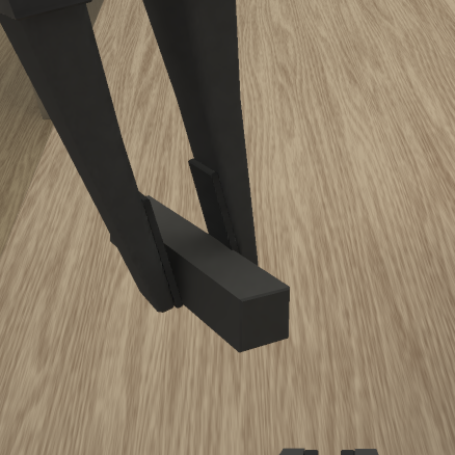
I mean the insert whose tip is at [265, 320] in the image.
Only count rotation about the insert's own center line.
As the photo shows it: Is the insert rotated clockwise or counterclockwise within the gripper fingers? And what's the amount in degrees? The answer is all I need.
Clockwise, 15°

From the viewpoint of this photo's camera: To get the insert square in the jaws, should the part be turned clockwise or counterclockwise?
Counterclockwise

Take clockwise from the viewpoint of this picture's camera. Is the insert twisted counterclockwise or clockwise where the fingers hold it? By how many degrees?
Clockwise, 15°

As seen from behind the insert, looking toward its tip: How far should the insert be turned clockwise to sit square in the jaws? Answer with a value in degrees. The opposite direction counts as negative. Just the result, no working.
15
